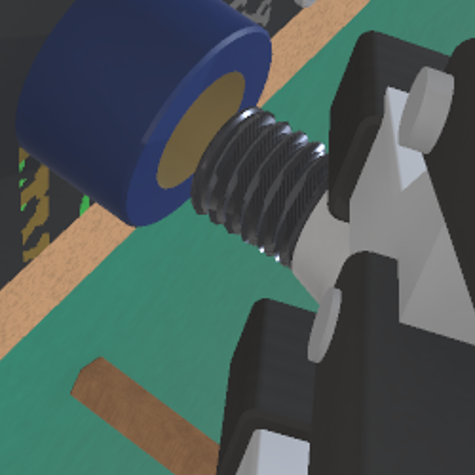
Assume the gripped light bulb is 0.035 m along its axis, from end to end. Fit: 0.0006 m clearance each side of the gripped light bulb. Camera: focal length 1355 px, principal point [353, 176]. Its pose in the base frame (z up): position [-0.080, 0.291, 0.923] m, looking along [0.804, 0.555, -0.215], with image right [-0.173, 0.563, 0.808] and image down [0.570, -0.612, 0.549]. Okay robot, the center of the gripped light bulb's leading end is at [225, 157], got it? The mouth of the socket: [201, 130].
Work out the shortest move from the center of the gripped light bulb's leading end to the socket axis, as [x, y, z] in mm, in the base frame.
[-0.9, 0.4, 0.0]
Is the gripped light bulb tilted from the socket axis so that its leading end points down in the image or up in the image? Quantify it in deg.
down, 3.2°
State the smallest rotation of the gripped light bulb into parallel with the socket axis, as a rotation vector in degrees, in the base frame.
[0, 5, 0]
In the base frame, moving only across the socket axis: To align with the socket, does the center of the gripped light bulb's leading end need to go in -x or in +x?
-x
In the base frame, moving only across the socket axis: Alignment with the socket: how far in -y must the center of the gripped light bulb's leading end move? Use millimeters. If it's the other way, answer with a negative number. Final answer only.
-0.4
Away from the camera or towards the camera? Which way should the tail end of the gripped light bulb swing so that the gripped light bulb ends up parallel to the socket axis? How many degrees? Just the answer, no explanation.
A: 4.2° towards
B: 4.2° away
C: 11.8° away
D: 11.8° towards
B
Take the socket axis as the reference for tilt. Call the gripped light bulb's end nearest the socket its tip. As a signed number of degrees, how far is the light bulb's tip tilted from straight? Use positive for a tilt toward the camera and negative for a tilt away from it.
-4.2°
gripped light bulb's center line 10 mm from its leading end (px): [311, 209]
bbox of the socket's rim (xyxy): [157, 71, 244, 188]
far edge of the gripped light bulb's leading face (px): [243, 169]
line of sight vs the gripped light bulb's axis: 68.5°
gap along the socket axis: 3.3 mm
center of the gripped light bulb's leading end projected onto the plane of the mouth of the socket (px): [198, 138]
